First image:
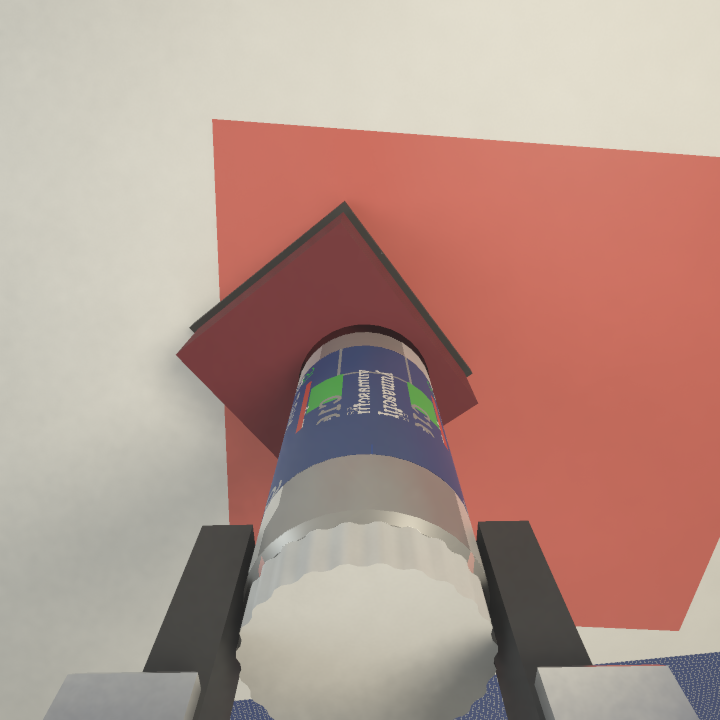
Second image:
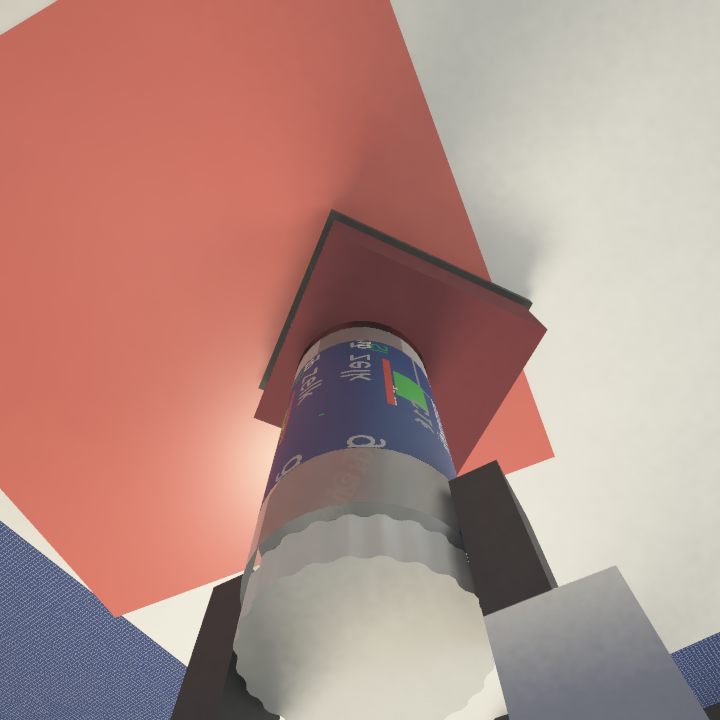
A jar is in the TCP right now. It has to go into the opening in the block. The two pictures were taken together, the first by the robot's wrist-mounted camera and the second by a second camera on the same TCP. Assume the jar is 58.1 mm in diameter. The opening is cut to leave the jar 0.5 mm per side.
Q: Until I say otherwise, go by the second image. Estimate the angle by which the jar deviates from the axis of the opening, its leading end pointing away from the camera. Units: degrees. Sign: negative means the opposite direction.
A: 0
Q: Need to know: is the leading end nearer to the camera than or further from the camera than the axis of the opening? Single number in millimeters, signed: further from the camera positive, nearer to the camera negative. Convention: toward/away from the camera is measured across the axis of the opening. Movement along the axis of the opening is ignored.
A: -0.3
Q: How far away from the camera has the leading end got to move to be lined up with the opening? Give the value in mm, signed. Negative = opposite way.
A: +0.3
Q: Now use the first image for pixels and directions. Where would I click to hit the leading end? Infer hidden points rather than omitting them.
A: (364, 392)
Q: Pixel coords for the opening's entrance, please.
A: (364, 386)
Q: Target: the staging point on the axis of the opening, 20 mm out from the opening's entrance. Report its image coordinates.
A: (364, 407)
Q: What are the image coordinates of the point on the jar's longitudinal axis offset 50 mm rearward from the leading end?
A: (365, 455)
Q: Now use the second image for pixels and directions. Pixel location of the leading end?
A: (361, 388)
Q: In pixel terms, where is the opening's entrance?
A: (361, 383)
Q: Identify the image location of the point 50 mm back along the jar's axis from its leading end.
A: (362, 450)
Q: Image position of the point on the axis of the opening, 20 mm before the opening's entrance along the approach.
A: (361, 404)
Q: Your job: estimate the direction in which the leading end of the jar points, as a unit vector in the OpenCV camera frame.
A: [-0.01, -0.40, 0.92]
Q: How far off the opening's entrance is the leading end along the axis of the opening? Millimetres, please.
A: 5.6 mm
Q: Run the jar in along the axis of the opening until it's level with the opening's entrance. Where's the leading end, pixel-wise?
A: (361, 383)
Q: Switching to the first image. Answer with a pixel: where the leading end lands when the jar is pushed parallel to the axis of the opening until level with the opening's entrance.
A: (364, 387)
